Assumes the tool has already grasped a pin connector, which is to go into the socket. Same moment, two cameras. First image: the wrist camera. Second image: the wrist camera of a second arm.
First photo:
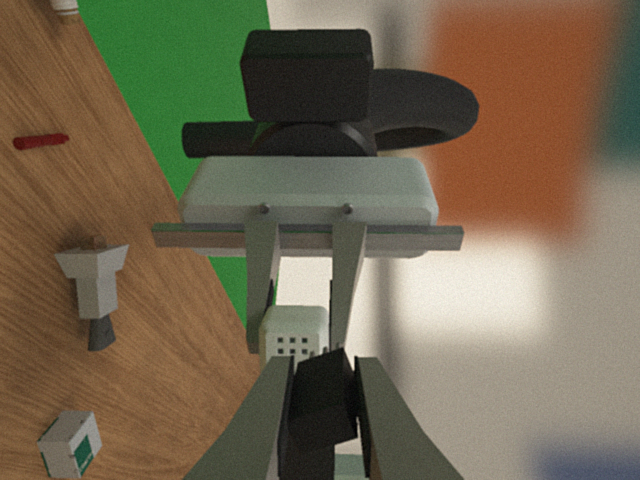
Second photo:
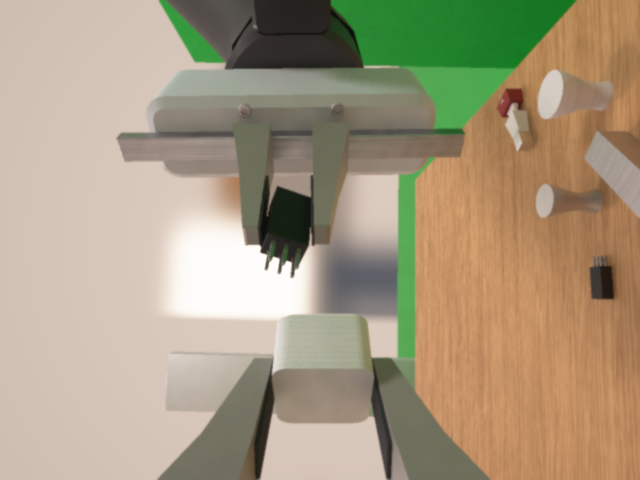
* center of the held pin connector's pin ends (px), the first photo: (328, 354)
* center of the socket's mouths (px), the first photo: (291, 346)
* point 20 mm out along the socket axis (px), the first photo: (283, 383)
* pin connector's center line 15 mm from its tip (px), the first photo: (325, 386)
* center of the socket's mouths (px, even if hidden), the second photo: (323, 325)
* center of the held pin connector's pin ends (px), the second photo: (281, 268)
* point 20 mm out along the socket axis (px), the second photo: (323, 267)
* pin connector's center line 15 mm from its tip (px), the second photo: (286, 231)
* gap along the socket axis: 1.43 cm
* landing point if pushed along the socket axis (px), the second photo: (276, 311)
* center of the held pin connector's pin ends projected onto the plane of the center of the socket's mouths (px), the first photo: (328, 330)

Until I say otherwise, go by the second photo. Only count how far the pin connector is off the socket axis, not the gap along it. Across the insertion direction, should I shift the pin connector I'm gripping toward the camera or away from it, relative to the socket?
I should shift it away from the camera.

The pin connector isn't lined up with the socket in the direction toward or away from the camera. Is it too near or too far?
Too near

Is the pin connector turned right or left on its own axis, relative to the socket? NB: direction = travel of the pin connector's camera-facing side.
right

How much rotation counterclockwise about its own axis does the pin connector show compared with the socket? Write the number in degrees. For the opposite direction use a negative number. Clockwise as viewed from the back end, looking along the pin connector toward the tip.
22

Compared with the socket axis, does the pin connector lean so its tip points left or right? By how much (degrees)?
1° left

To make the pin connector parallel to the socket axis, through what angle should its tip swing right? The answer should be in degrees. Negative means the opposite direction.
1

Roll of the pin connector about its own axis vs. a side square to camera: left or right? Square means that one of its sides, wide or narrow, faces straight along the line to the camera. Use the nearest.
right

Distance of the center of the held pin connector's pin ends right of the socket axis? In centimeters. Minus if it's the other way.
-1.09

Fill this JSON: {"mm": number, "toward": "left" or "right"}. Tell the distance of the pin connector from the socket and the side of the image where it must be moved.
{"mm": 10.9, "toward": "right"}

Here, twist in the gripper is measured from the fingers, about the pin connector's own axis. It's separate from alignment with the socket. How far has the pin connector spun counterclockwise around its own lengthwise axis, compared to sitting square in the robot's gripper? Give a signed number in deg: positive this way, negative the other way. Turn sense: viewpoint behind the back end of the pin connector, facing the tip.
22

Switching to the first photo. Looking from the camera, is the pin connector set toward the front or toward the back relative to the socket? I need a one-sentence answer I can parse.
It is set toward the front.

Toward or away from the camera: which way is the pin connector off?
Toward the camera
